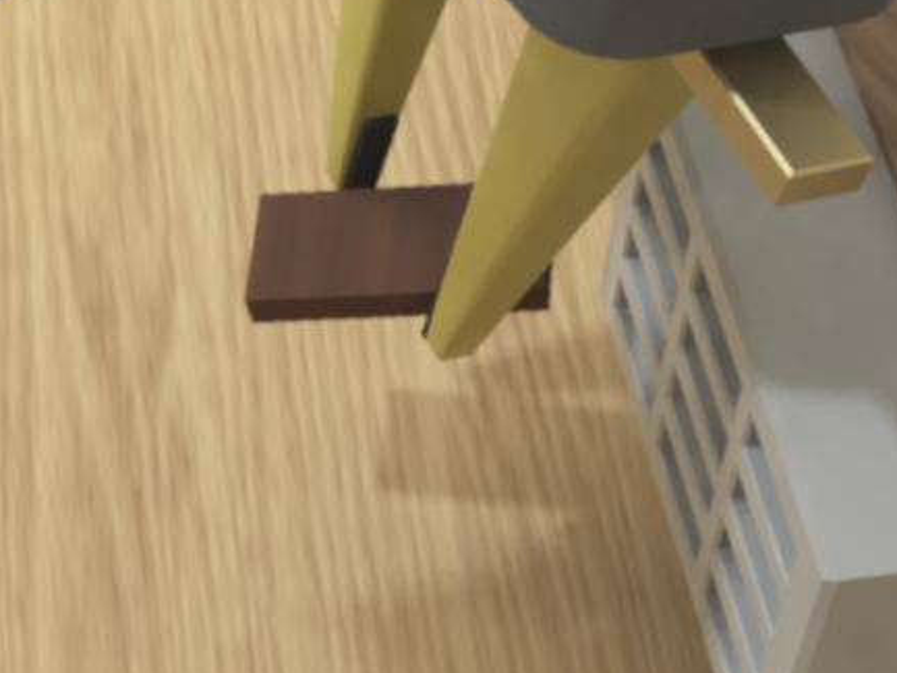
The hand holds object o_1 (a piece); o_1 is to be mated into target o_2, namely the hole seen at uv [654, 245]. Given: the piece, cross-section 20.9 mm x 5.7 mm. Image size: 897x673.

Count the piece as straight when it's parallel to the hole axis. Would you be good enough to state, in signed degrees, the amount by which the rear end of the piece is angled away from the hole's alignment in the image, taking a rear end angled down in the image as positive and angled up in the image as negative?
-4°

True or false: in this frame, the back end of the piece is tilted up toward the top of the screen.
True

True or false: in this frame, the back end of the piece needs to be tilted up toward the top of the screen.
False

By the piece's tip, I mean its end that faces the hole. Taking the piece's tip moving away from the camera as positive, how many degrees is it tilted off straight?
-20°

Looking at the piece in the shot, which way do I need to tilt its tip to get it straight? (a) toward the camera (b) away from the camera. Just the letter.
b

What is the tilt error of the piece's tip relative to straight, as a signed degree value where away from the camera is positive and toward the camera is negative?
-20°

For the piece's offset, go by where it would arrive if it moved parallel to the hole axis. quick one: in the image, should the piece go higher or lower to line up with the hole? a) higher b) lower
b

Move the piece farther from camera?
No

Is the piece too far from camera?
Yes
